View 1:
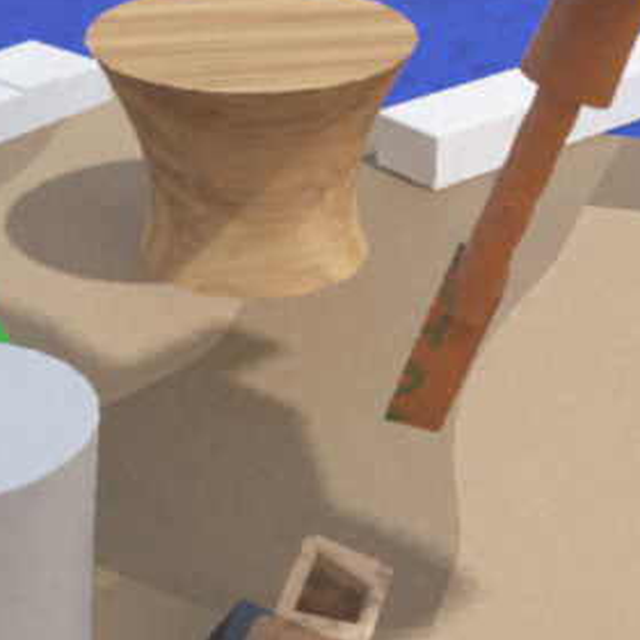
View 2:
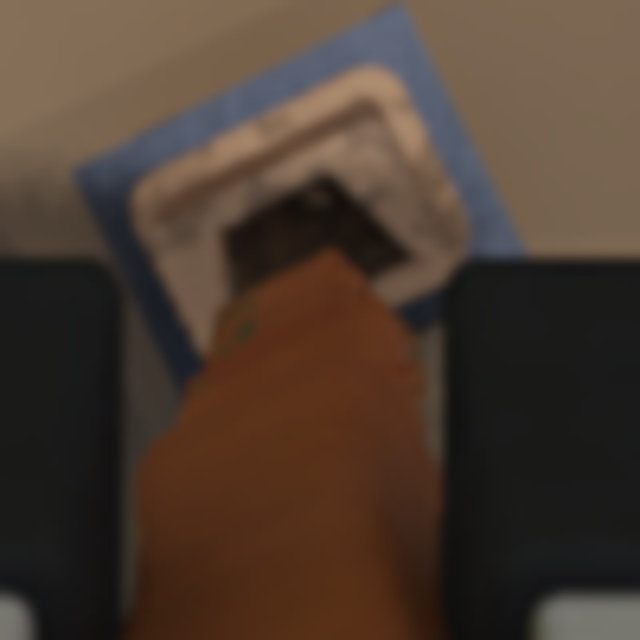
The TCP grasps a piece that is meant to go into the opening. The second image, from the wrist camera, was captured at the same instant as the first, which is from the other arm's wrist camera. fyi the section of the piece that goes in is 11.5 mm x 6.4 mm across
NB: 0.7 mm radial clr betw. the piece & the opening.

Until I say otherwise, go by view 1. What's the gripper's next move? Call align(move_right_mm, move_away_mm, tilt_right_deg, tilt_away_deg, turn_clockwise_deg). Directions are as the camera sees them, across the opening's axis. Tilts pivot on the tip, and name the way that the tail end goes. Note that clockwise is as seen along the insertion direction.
align(0.0, -0.1, 0, 0, 0)
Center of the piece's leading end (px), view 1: (418, 407)
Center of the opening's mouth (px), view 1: (336, 589)
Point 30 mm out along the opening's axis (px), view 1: (421, 398)
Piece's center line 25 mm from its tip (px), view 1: (502, 222)
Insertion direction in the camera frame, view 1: [-0.31, 0.75, 0.58]
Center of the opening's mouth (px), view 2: (301, 253)
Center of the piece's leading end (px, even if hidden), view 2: (300, 327)
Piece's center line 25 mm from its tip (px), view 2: (296, 416)
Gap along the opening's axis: 0.029 m
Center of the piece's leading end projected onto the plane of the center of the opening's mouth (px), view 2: (299, 254)
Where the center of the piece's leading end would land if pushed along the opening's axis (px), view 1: (336, 588)

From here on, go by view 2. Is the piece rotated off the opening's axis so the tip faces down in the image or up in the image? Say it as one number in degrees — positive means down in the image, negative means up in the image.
0
